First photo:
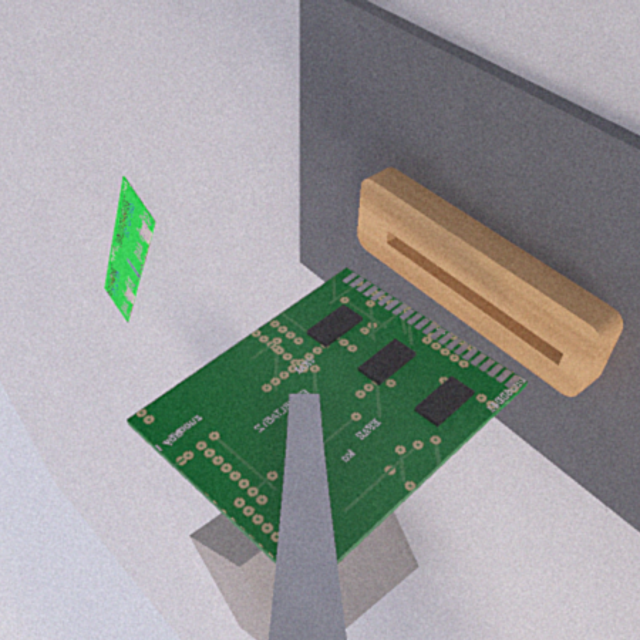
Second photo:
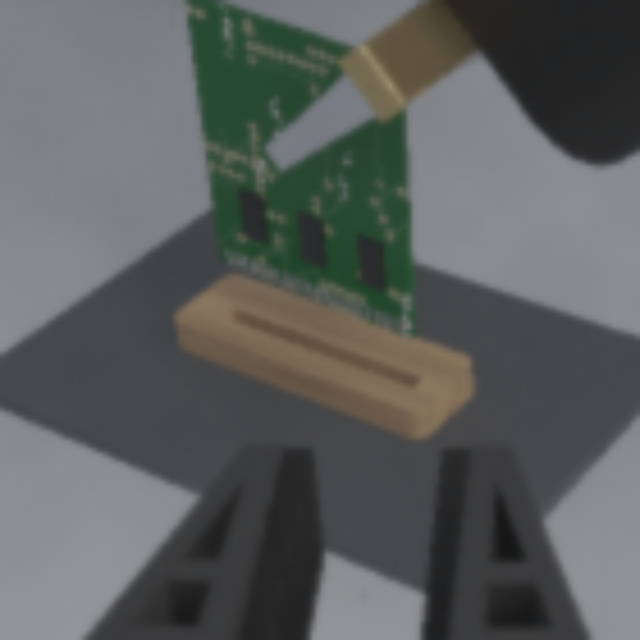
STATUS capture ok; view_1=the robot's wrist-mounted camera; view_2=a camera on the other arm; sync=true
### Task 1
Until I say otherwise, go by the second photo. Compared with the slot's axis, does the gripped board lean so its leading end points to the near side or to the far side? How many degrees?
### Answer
far side, 3 deg
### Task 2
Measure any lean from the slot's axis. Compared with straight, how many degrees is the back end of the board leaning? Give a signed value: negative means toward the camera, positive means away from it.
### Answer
-3°
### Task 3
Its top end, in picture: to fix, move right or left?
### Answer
left
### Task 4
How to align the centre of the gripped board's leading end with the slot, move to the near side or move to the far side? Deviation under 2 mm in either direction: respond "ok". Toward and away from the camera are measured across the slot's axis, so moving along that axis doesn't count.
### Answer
ok
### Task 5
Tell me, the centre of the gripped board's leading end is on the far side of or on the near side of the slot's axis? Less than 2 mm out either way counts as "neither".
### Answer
neither
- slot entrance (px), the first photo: [467, 293]
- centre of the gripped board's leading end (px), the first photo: [430, 322]
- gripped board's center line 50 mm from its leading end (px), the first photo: [250, 466]
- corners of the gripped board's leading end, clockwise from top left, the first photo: [348, 267], [526, 379], [524, 385], [348, 273]
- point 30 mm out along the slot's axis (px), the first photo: [364, 361]
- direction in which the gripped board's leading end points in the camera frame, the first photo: [0.71, -0.54, 0.45]
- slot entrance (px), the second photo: [319, 346]
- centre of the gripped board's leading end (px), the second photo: [315, 298]
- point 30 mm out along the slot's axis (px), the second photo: [298, 220]
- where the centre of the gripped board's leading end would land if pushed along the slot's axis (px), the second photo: [323, 347]
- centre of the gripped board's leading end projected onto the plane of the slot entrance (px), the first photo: [470, 295]
